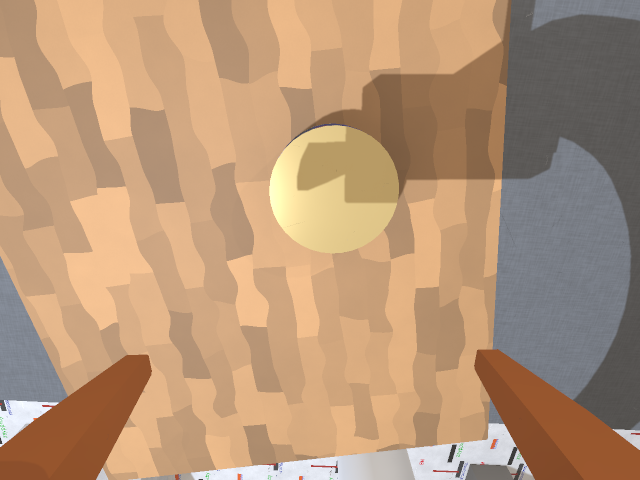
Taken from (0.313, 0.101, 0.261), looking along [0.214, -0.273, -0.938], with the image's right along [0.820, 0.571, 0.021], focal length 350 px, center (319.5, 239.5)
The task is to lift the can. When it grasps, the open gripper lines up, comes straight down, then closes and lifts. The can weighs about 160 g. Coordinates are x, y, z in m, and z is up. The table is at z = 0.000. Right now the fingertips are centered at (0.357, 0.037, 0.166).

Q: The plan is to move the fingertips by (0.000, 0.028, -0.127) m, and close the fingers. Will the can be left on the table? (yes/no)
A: yes

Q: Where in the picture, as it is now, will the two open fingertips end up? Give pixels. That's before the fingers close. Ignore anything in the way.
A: (254, 201) and (419, 200)
